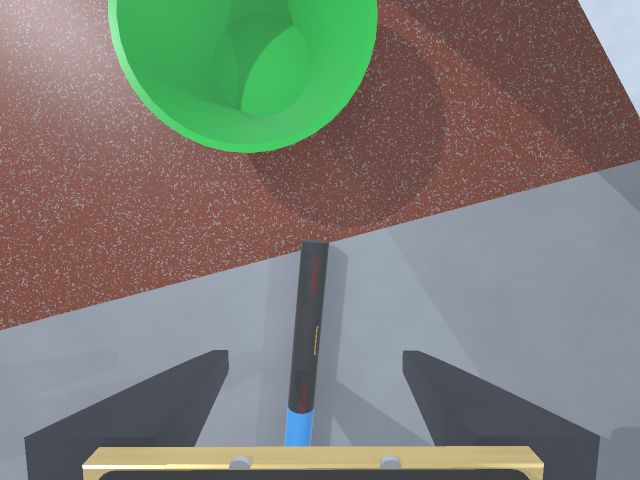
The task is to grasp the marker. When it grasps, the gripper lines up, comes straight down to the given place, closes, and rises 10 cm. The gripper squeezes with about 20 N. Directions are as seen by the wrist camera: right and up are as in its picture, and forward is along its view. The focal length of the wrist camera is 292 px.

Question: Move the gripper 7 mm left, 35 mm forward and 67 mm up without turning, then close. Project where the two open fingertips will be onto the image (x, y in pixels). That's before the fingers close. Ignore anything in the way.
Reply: [236, 217] and [373, 218]

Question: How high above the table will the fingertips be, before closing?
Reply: 7 mm

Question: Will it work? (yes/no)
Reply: no

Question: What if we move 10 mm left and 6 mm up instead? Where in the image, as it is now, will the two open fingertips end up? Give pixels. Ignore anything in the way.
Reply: [206, 347] and [380, 347]

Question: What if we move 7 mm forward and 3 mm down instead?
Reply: [233, 360] and [398, 360]

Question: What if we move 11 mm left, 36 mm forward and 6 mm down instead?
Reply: [229, 345] and [366, 345]

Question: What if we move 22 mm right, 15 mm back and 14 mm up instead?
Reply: [271, 341] and [466, 341]

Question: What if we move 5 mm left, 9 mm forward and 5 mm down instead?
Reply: [224, 363] and [387, 363]

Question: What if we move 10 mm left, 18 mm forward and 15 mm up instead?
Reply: [221, 317] and [374, 317]

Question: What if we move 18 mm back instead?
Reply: [214, 378] and [415, 378]
